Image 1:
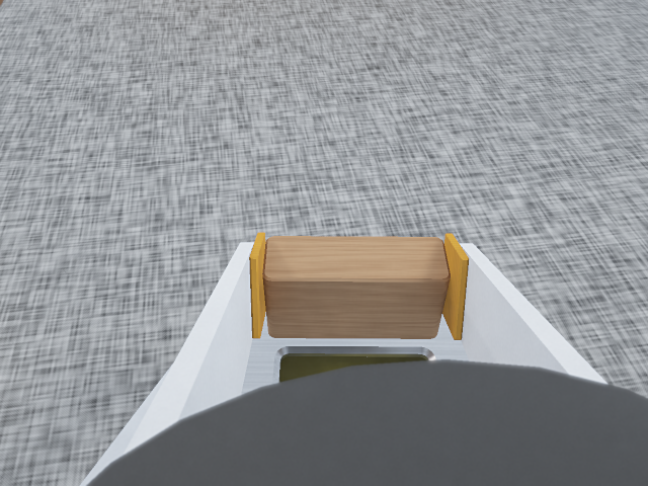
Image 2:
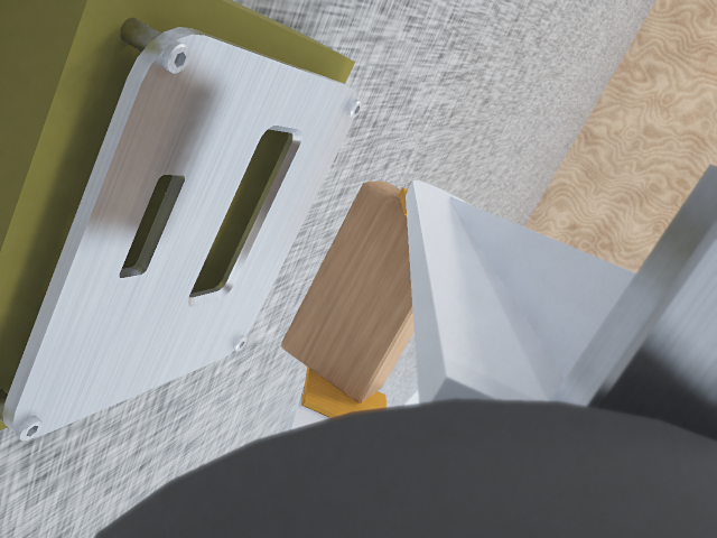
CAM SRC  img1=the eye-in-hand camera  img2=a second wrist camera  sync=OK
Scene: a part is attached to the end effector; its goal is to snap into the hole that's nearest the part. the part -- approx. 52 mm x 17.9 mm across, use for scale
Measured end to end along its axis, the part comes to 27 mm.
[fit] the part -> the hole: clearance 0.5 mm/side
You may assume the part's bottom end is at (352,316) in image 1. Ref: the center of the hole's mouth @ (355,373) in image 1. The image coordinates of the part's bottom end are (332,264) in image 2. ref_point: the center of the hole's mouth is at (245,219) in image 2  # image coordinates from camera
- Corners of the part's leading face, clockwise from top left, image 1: (273,296), (429,297), (436,338), (269,337)
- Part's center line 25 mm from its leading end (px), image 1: (355,261)
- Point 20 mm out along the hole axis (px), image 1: (358,337)
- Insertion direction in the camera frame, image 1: [-0.01, 0.73, 0.69]
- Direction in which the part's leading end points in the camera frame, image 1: [-0.01, 0.72, 0.70]
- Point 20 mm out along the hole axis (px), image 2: (301,255)
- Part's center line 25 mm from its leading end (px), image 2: (408,314)
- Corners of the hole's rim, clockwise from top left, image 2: (267,131), (300,136), (227,292), (189,302)
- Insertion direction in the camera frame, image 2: [-0.81, -0.52, 0.26]
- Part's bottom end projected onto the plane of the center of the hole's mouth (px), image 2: (251,211)
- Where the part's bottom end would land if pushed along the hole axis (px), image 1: (348,369)
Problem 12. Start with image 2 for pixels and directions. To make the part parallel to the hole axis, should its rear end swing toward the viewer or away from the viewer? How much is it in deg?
Away, 1°
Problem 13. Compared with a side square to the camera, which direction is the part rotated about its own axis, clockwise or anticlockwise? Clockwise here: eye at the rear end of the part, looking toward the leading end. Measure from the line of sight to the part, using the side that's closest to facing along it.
Anticlockwise
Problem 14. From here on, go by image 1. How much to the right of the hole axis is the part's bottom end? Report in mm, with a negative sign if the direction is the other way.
-2.4
